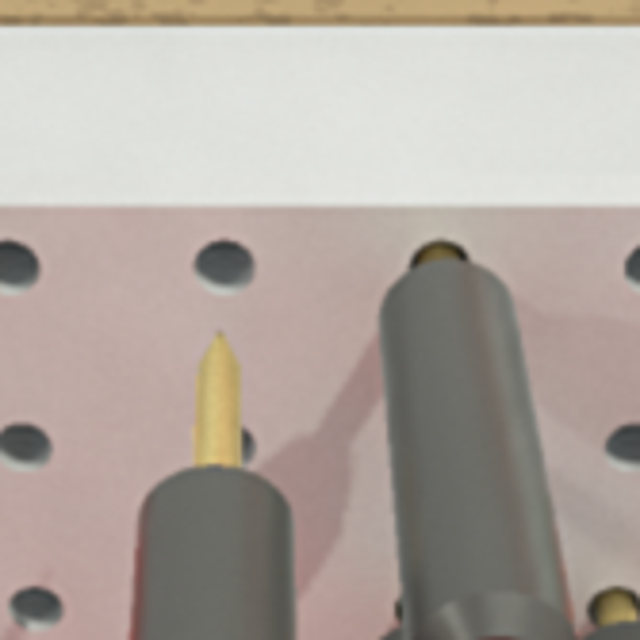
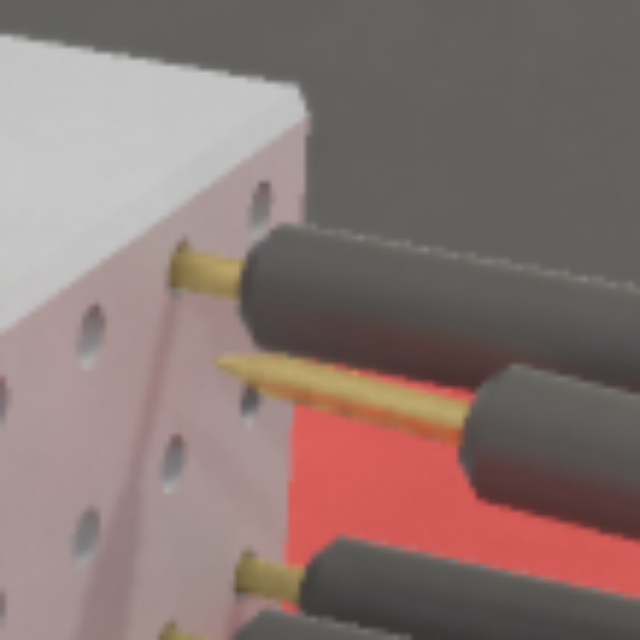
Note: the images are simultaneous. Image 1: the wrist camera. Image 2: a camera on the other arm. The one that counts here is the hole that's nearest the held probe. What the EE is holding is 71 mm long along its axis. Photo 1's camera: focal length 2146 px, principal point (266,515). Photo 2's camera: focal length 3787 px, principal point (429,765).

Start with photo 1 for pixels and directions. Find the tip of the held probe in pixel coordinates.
(220,333)
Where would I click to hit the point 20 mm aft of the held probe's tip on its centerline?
(216,485)
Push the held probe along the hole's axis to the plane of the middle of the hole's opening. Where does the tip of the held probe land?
(222,267)
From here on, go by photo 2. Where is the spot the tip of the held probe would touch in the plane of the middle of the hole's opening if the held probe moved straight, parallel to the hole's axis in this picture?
(90,335)
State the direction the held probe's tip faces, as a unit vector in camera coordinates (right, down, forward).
[-0.93, -0.26, 0.25]
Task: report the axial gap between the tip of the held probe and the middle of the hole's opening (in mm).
11.0
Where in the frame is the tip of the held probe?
(213,360)
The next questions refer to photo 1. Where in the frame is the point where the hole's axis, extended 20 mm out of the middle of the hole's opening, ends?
(220,392)
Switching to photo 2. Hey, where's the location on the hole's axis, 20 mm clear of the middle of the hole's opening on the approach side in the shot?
(316,379)
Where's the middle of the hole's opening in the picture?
(91,335)
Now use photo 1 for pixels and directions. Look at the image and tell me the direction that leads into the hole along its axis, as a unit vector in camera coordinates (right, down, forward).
[0.00, -0.58, 0.82]
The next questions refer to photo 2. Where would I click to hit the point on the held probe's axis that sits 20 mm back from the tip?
(442,418)
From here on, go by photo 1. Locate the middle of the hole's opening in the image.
(224,267)
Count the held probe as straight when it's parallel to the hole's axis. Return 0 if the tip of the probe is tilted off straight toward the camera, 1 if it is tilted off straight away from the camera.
0
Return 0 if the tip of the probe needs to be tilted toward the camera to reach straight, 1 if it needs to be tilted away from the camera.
1
